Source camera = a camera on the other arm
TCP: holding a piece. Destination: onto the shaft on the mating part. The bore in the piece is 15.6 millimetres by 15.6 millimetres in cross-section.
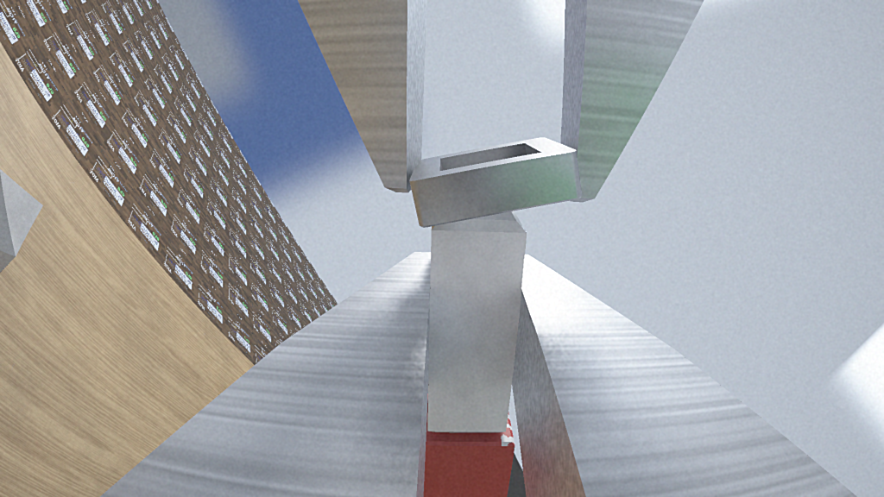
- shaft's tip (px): [476, 210]
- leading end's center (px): [493, 196]
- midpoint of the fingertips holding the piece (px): [489, 189]
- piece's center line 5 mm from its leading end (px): [488, 167]
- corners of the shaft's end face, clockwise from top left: [442, 201], [507, 203], [516, 220], [441, 218]
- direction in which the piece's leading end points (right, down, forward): [0.19, 0.93, 0.30]
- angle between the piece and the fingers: 12.7°
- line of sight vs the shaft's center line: 76.6°
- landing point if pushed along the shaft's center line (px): [493, 212]
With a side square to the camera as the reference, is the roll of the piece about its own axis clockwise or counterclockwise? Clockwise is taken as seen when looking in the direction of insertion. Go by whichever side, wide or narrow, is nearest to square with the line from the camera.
counterclockwise
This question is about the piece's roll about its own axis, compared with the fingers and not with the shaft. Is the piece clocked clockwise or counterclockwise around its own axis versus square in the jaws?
counterclockwise
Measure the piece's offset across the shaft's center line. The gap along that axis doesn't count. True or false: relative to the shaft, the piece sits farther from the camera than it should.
False
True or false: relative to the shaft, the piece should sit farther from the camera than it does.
True
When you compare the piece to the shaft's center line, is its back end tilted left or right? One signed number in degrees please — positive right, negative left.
-12.7
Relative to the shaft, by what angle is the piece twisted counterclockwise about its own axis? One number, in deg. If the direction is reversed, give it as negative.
0.3
